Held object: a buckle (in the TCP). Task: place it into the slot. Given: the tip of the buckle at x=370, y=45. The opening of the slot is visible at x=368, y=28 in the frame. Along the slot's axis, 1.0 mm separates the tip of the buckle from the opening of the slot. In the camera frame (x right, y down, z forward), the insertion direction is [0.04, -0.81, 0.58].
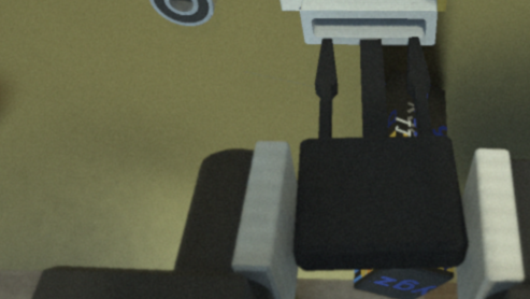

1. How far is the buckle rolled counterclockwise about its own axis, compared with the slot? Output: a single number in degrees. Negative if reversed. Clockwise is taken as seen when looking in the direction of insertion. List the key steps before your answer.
Across its tip, its midline runs from x=322, y=46 to x=418, y=44
Matched to the slot, that would run from x=322, y=47 to x=418, y=43
So it's rolled about 2° clockwise
Answer: -2

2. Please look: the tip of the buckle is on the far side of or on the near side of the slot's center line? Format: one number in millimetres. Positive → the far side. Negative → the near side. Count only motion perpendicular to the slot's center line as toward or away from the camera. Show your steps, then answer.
Tip at x=370, y=45, slot at x=368, y=28
Gap along the axis ≈ 1.0 mm
Pushed straight in, it lands at x=370, y=42
Its miss has a component of 13.8 px to the far side
Scale that way ≈ 3.62 px/mm
Offset = 13.8 / 3.62 = 3.8 mm
Answer: 3.8

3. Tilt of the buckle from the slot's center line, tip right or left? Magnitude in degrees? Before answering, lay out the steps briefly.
Tip at x=370, y=45
30 mm back along its center line: x=376, y=159
If it were straight, that would be at x=363, y=168
The difference has a component of 12.4 px right
At about 5.79 px/mm, that's 12.4 / 5.79 = 2.1 mm
Its back end leans asin(2.1 / 30) = 4° that way, so its tip points left
Answer: Left, 4°

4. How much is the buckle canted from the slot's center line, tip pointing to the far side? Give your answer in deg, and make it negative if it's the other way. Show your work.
Tip at x=370, y=45
30 mm back along its center line: x=376, y=159
If it were straight, that would be at x=363, y=168
The difference has a component of 8.0 px to the near side
At about 3.2 px/mm, that's 8.0 / 3.2 = 2.5 mm
Its back end leans asin(2.5 / 30) = 5° that way, so its tip points to the far side
Answer: 5

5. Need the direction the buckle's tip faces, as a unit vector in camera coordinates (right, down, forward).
[-0.03, -0.76, 0.65]
